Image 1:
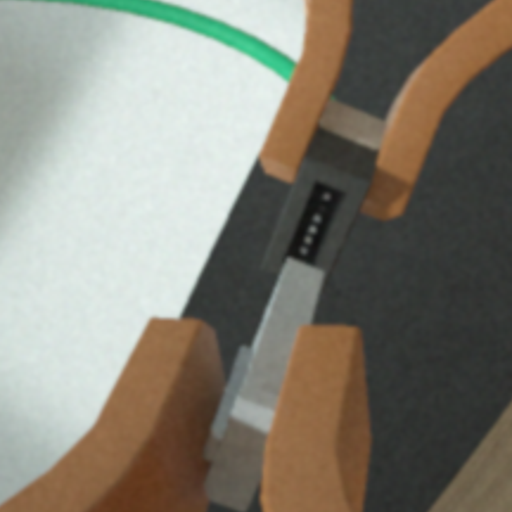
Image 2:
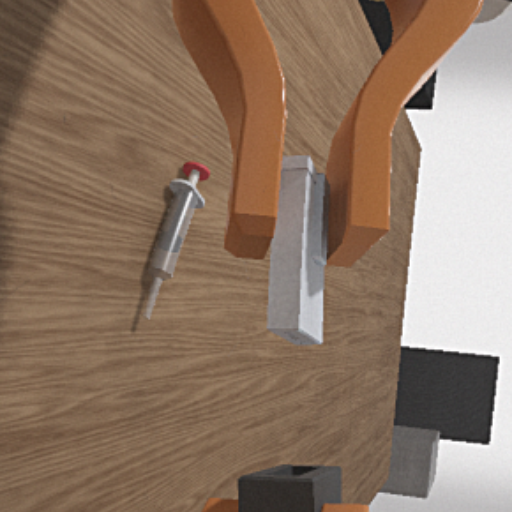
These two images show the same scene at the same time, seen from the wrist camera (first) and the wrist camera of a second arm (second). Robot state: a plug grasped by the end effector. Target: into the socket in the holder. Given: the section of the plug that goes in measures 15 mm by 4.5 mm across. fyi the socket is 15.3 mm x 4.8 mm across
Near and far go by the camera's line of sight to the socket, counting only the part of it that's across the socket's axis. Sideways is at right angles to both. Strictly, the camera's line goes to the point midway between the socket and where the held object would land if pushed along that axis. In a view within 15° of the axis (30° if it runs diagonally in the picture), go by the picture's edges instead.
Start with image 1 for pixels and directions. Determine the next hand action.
It's lined up and straight, so slide it straight in.

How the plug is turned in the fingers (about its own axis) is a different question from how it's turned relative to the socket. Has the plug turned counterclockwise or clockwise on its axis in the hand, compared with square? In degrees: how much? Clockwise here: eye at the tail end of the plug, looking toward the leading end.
Clockwise, 24°
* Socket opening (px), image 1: [313, 229]
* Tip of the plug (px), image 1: [287, 309]
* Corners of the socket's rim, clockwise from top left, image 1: [315, 179], [347, 193], [311, 275], [281, 263]
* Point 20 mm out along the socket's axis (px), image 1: [286, 312]
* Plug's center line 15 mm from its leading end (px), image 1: [261, 391]
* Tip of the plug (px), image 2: [296, 338]
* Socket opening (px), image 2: [295, 470]
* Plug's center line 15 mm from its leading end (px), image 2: [300, 239]
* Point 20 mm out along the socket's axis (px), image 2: [296, 332]
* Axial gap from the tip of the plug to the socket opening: 19.1 mm
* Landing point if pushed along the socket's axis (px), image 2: [295, 470]
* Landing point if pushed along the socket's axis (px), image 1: [312, 230]
